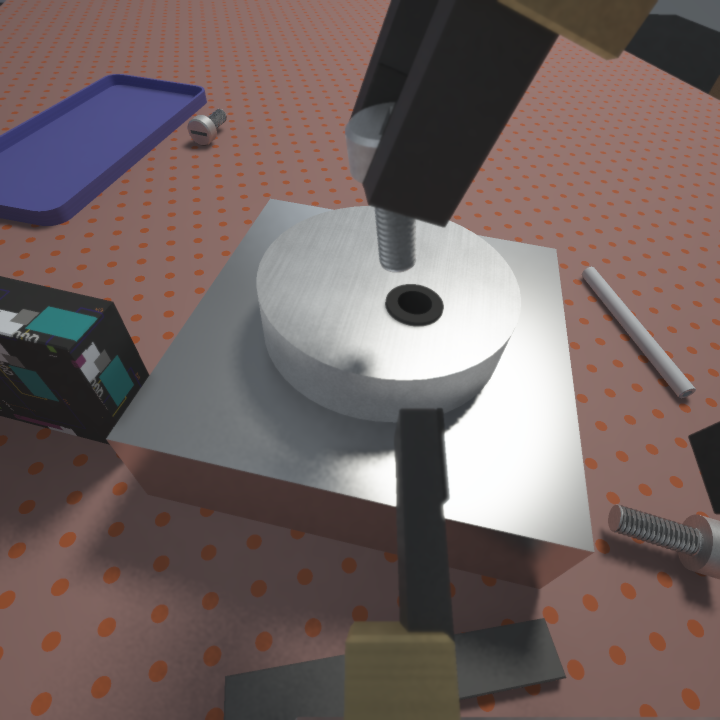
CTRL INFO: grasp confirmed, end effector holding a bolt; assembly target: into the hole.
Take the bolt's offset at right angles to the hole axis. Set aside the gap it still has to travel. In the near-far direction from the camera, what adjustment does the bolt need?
Move it farther from the camera.
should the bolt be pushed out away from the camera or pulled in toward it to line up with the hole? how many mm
pushed out away from the camera, 14 mm
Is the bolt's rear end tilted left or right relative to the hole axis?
left
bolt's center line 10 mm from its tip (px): (396, 235)
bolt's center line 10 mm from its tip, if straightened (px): (402, 234)
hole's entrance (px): (414, 302)
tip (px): (397, 261)
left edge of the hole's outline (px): (397, 299)
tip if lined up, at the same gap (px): (427, 240)
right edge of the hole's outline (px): (432, 305)
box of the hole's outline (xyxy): [397, 290, 432, 314]
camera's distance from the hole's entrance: 17.4 cm
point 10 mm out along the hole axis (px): (419, 282)
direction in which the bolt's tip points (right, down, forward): [0.10, 0.62, 0.78]
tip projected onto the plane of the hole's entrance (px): (388, 323)
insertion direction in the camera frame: [-0.07, 0.64, 0.76]
